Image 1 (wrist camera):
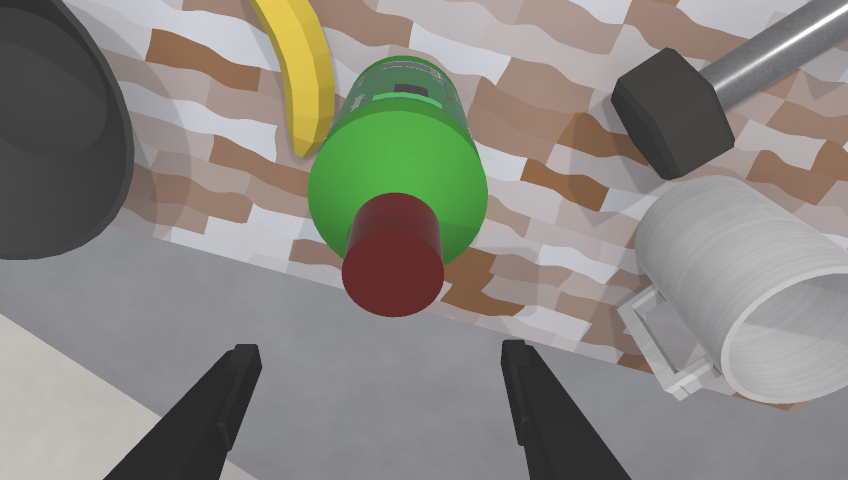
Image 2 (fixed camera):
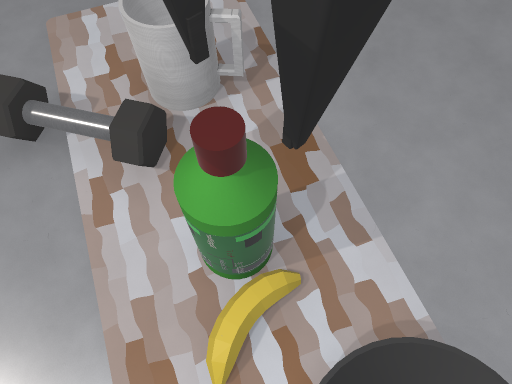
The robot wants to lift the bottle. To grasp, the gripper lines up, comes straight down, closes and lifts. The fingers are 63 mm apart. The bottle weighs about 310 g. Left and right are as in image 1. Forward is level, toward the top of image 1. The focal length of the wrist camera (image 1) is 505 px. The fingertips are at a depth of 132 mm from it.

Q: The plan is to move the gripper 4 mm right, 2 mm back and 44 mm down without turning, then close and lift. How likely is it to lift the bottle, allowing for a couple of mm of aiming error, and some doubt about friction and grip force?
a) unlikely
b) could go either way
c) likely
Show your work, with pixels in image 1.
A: Open fingertips: (308, 272) and (493, 270)
Their height above the table: 137 mm
Way in: clear.
The fingers overlap it by 2 mm from their tips.
They meet a corner or a slope.
That's too steep for friction to hold.
Answer: a
